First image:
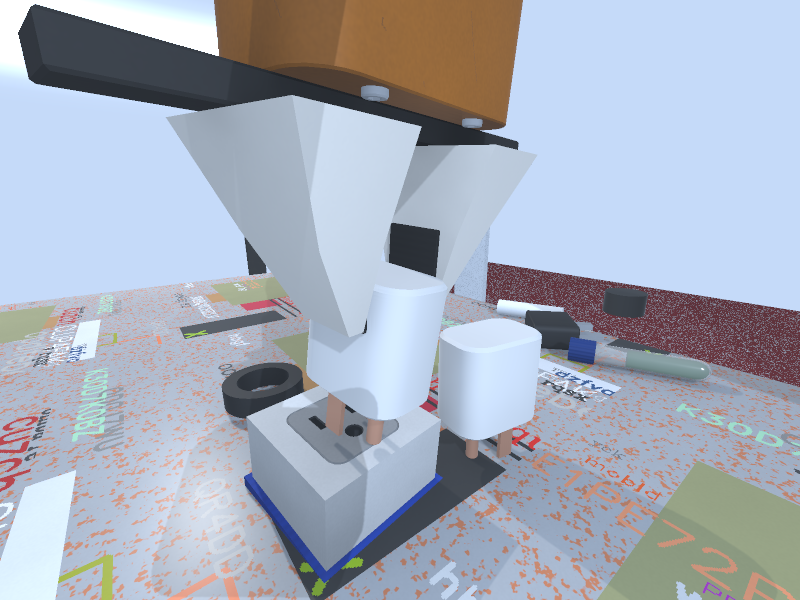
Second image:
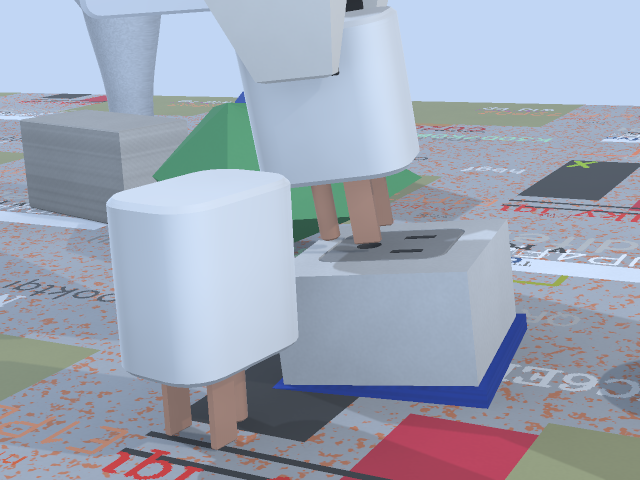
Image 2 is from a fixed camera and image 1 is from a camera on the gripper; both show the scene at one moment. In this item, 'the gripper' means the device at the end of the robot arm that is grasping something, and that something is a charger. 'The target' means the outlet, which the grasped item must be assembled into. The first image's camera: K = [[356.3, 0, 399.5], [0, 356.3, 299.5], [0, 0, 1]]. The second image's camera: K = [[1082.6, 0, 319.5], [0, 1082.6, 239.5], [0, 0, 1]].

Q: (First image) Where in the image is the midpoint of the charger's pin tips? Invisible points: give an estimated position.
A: (360, 430)
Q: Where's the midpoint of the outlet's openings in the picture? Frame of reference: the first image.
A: (343, 421)
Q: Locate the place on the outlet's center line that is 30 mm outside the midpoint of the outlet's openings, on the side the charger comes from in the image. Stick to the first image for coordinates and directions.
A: (343, 339)
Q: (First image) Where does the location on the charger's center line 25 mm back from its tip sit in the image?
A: (368, 359)
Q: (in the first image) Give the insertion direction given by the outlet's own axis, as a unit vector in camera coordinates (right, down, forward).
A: [-0.05, 0.95, 0.32]
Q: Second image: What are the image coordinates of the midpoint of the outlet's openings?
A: (392, 244)
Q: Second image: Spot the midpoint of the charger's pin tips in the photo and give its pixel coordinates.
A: (354, 236)
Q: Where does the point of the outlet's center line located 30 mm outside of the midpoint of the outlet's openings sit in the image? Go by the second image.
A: (378, 119)
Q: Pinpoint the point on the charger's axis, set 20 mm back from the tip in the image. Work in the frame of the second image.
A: (339, 155)
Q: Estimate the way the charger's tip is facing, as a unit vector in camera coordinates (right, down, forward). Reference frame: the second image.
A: [0.18, 0.94, 0.28]
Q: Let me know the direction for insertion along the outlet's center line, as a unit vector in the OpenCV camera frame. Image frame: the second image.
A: [0.13, 0.97, 0.22]
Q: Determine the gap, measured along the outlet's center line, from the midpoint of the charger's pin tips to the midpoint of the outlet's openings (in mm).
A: 2.4 mm
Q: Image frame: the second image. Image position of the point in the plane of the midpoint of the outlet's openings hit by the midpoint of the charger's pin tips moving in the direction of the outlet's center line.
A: (355, 245)
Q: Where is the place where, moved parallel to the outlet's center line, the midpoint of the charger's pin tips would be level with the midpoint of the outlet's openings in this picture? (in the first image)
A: (360, 437)
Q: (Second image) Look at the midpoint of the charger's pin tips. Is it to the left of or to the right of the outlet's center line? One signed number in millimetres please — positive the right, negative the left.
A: -8.9
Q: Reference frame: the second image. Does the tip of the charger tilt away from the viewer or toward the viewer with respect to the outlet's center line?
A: away
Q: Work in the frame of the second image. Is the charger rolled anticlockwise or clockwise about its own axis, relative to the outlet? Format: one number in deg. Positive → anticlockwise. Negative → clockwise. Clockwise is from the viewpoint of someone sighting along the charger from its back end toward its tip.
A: 3
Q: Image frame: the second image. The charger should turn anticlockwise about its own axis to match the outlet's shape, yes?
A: no
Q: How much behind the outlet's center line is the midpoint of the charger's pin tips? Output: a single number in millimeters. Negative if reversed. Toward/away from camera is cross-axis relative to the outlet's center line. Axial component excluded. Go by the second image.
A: 3.7
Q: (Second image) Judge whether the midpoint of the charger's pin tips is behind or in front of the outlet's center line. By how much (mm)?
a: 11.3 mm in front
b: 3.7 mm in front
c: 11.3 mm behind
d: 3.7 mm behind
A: d
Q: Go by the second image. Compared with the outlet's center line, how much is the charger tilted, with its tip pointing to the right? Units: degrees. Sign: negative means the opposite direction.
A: 3
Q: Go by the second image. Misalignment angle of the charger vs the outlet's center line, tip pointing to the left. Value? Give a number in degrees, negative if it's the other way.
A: -3
